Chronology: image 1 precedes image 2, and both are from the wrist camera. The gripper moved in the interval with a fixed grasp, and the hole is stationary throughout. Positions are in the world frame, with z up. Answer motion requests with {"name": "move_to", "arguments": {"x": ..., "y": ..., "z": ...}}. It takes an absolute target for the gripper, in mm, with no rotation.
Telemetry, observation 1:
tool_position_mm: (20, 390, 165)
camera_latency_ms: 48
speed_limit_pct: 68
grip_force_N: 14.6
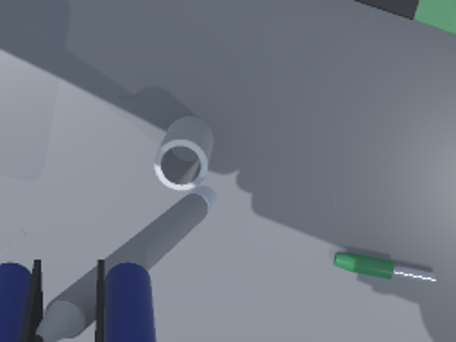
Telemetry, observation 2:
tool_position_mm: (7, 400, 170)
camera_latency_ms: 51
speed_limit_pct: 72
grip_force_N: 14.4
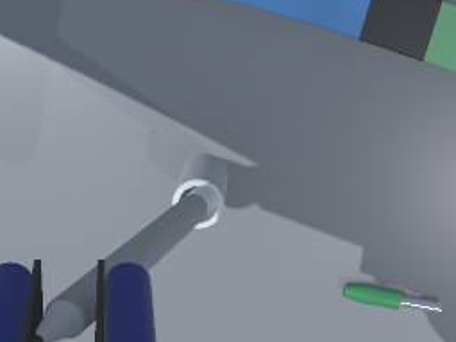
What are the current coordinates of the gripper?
(7, 400, 170)
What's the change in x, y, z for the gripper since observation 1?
(-13, 10, 5)
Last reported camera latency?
51 ms
